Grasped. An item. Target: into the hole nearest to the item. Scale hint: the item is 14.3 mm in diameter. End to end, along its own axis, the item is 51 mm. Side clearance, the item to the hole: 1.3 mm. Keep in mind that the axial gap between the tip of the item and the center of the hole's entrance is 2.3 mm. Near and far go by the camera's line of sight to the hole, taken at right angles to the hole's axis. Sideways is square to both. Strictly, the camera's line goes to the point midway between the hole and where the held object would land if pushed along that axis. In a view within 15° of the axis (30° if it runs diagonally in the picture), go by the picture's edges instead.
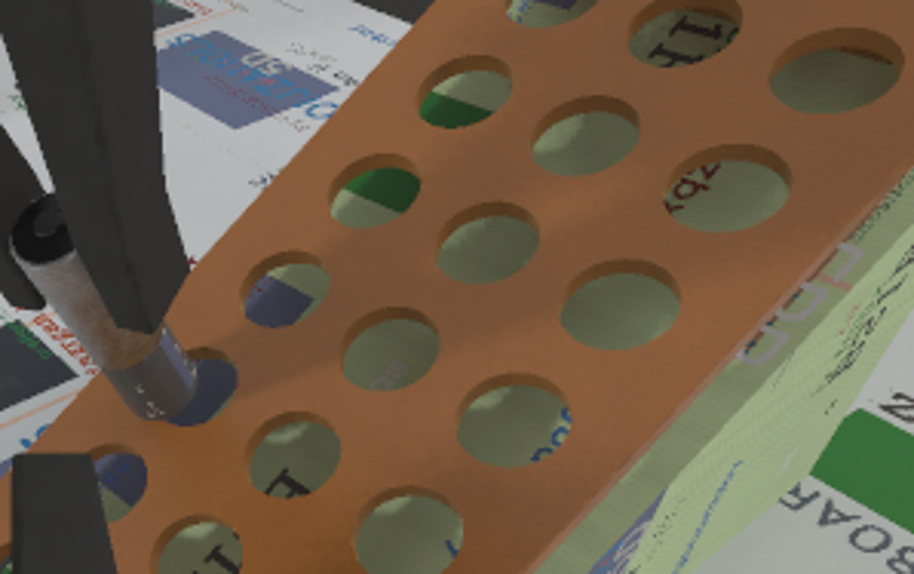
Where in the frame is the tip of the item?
(161, 387)
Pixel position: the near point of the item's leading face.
(179, 413)
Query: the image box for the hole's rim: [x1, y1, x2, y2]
[151, 347, 237, 426]
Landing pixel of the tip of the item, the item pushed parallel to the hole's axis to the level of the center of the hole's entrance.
(165, 393)
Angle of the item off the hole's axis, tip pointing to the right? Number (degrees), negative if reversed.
-0.6
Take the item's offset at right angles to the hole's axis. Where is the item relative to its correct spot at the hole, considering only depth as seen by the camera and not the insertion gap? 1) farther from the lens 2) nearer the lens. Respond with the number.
1
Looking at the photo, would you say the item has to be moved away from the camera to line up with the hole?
No
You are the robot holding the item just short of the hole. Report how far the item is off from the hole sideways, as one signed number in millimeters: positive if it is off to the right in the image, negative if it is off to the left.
-5 mm
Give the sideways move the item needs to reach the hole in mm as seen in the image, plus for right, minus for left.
+5 mm
